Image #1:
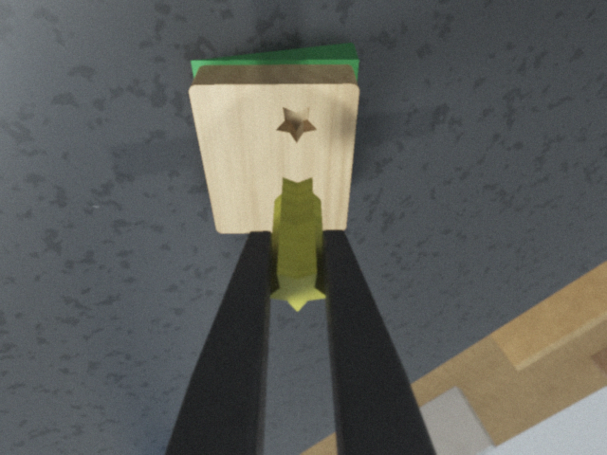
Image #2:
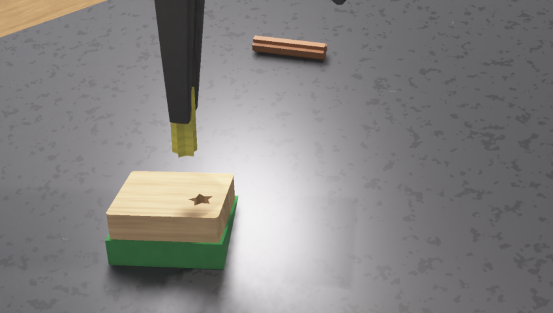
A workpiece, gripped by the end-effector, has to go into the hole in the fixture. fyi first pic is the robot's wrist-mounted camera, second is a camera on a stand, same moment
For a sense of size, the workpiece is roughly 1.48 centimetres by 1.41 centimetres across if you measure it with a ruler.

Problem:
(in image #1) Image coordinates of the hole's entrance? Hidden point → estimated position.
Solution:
(296, 123)

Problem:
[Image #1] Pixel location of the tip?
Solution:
(297, 193)

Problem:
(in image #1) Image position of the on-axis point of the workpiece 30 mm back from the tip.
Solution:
(297, 262)

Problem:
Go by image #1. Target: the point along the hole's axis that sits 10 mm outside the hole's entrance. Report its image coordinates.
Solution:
(296, 138)

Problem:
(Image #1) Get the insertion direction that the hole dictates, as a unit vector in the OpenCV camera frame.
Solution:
[-0.03, -0.69, 0.72]

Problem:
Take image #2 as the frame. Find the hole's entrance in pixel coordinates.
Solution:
(200, 199)

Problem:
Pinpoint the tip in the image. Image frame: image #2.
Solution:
(185, 152)

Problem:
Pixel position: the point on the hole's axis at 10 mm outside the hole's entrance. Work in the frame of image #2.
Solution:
(199, 184)

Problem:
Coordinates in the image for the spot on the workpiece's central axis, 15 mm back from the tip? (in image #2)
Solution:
(183, 129)

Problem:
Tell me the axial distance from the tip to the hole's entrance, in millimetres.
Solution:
31.2 mm

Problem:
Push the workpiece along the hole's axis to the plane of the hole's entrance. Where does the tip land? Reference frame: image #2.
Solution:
(189, 199)

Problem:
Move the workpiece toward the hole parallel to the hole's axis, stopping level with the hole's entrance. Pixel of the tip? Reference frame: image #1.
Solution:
(296, 141)

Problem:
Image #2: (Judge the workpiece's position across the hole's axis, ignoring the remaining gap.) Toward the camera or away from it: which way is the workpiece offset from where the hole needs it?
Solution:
Away

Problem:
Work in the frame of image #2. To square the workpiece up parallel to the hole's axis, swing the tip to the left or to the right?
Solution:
right

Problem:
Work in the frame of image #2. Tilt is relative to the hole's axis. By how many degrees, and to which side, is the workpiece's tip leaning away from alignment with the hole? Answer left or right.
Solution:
2 degrees, left
